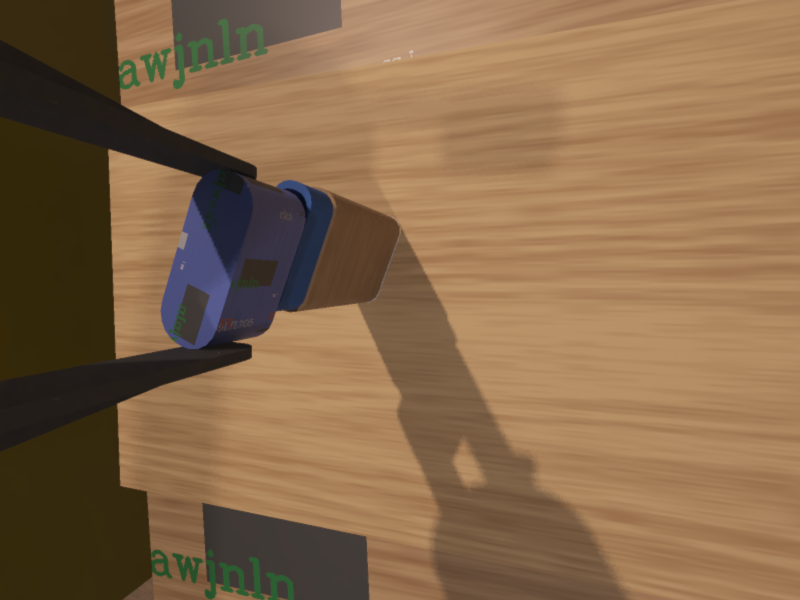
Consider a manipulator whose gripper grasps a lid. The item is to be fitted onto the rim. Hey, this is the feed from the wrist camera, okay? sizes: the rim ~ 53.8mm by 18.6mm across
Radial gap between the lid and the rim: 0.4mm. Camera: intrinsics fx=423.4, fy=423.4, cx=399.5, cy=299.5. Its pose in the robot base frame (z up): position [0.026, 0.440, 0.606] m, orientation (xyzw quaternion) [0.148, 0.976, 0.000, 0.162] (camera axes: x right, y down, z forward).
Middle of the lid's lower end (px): [263, 264]
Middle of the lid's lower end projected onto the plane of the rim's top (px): [271, 264]
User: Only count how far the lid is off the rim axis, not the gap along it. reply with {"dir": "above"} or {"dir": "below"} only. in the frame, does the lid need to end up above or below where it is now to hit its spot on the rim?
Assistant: {"dir": "above"}
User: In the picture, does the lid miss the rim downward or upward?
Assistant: It misses downward in the picture.
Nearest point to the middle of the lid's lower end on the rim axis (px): [268, 246]
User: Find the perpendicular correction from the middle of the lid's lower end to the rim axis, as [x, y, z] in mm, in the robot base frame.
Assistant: [-4.2, -5.8, 0.0]
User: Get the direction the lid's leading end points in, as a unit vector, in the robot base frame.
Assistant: [0.00, 0.00, -1.00]
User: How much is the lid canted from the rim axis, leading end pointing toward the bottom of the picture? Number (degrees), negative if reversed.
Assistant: 0
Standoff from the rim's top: 5 mm
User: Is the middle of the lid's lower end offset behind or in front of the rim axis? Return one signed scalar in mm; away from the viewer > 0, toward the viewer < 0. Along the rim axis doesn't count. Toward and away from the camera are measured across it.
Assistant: 2
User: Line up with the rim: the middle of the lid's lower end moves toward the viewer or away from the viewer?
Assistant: Toward
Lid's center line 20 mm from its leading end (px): [227, 262]
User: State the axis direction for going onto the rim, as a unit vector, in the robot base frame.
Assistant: [0.00, 0.00, -1.00]
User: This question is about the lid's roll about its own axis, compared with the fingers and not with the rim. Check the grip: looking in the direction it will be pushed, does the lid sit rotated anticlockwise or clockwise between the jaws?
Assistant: It sits rotated clockwise between the jaws.
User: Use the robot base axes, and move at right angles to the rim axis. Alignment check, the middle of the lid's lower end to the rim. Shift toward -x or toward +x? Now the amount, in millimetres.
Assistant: -x, 4 mm
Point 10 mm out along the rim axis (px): [260, 245]
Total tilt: 0°
